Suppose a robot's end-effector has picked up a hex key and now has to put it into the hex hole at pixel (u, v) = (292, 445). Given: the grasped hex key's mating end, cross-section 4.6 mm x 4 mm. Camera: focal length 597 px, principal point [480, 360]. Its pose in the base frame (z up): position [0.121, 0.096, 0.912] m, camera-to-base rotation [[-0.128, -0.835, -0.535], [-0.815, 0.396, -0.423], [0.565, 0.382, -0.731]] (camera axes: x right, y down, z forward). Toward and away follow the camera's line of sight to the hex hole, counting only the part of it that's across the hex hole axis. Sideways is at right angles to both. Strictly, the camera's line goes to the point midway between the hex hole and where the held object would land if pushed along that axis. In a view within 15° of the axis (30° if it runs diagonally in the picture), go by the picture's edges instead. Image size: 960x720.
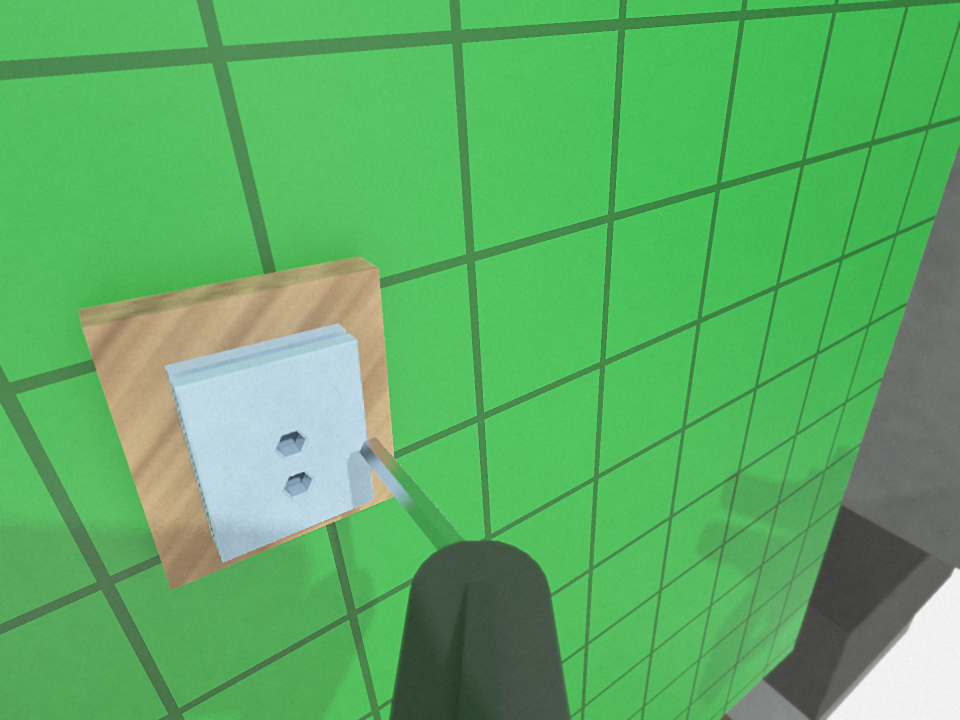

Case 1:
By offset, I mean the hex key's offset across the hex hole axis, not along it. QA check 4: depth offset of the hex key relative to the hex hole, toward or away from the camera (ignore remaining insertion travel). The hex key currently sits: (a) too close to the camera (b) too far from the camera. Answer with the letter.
b
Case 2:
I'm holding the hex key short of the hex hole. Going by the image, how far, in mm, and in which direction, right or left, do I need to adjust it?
11 mm, left
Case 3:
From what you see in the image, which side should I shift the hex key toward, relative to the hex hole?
The left
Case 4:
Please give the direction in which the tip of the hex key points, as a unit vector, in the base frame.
[0.03, -0.01, -1.00]
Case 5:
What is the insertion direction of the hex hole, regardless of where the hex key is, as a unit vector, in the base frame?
[0.00, 0.00, -1.00]
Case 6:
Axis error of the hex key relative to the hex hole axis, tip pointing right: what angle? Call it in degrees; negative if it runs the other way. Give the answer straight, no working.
1
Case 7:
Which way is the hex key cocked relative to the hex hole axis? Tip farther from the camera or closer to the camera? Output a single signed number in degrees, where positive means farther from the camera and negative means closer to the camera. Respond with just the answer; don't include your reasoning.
-1
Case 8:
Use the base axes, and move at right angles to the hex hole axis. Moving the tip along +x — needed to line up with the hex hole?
yes
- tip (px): [370, 447]
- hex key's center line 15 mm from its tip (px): [408, 493]
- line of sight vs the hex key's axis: 42°
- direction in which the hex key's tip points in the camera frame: [-0.56, -0.41, 0.72]
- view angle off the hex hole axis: 36°
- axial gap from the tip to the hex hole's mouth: 8 mm
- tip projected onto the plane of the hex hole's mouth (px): [352, 427]
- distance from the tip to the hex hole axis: 12 mm
